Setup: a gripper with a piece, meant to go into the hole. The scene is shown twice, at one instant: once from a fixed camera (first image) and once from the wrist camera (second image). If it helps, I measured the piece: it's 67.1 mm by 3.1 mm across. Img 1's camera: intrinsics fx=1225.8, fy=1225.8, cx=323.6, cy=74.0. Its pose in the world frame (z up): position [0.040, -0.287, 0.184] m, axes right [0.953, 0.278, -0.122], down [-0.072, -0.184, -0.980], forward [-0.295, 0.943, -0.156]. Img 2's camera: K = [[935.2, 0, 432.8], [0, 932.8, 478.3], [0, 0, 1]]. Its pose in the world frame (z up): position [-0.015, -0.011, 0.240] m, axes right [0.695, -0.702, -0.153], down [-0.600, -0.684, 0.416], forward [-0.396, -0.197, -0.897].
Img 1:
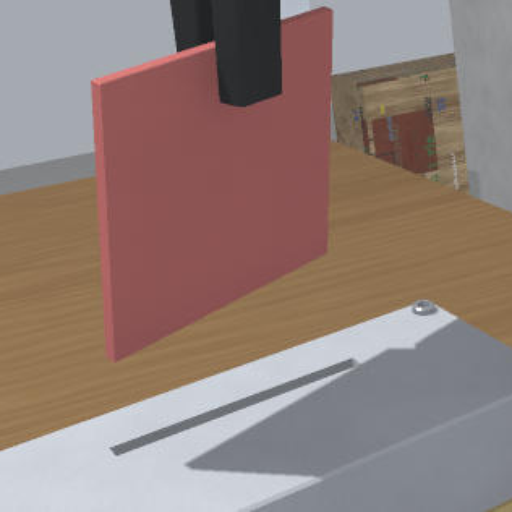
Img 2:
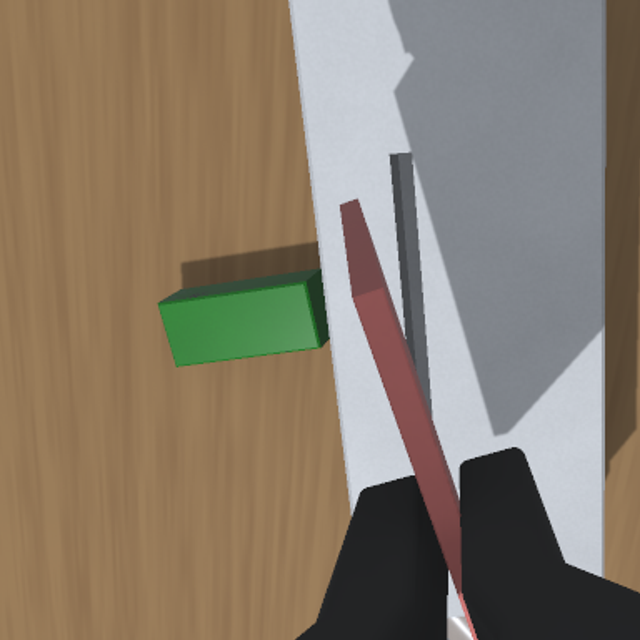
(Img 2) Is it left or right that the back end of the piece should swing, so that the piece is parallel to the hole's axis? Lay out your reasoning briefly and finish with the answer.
Leading end at (413, 391)
50 mm back along its center line: (450, 519)
If it were straight, that would be at (398, 523)
The difference has a component of 51.2 px right
At about 8.05 px/mm, that's 51.2 / 8.05 = 6.4 mm
Its back end leans asin(6.4 / 50) = 7° that way, so its leading end points left
Final answer: left
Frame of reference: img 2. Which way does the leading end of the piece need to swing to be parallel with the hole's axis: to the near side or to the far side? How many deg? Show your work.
Leading end at (413, 391)
50 mm back along its center line: (450, 519)
If it were straight, that would be at (398, 523)
The difference has a component of 8.6 px to the near side
At about 7.18 px/mm, that's 8.6 / 7.18 = 1.2 mm
Its back end leans asin(1.2 / 50) = 1° that way, so its leading end points to the far side
Final answer: 1° to the near side
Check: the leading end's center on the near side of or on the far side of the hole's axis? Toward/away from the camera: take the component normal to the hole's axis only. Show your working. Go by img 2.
Img 2: leading end at (413, 391), hole at (415, 332)
Img 1: leading end at (225, 301), hole at (242, 403)
Let g be the gap along the axis, d the offset away from img 2's camera, and s the offset to the right in img 2
s ≈ 1.1 mm
In img 2 it looks 10.1 mm out along the axis: 0.27 g + 0.96 d - 0.01 s = 10.1
In img 1 it looks 23.6 mm out along the axis: 0.86 g - 0.14 d - 0.48 s = 23.6
Solving: g = 28.5 mm, d = 2.5 mm
Final answer: far side
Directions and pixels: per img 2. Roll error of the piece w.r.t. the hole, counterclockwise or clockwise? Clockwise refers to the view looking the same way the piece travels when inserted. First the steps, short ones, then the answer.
Across its leading end, its midline runs from (405, 394) to (422, 388)
Matched to the hole, that would run from (404, 392) to (422, 390)
So it's rolled about 13° counterclockwise
Final answer: counterclockwise
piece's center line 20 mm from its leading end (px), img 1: (224, 227)
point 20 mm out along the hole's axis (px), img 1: (236, 329)
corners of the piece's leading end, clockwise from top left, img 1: (106, 357), (318, 249), (327, 253), (114, 363)
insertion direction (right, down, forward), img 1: [0.05, 0.96, 0.27]
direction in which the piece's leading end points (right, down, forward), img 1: [-0.02, 0.93, 0.37]
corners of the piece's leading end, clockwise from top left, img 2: (339, 204), (358, 198), (476, 549), (460, 554)
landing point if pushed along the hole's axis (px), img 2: (419, 345)
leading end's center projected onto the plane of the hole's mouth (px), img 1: (233, 408)
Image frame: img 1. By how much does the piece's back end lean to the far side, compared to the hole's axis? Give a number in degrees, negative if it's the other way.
-7
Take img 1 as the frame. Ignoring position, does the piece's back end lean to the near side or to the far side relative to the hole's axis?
near side
